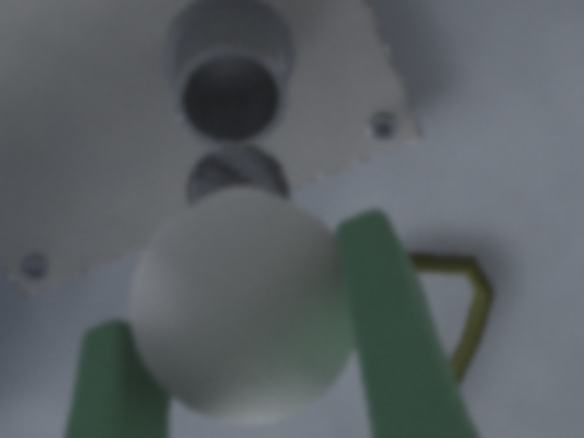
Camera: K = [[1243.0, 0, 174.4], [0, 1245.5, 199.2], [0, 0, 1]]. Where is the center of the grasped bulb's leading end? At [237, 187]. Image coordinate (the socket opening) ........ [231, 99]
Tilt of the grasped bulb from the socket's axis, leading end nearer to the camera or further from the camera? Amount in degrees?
3° further

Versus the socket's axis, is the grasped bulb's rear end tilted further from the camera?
No

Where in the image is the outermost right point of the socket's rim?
[279, 96]

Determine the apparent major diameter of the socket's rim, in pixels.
98

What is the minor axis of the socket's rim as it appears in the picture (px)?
88

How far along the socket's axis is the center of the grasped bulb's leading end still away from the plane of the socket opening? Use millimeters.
26 mm

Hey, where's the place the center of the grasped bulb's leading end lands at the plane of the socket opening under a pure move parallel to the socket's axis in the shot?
[232, 101]
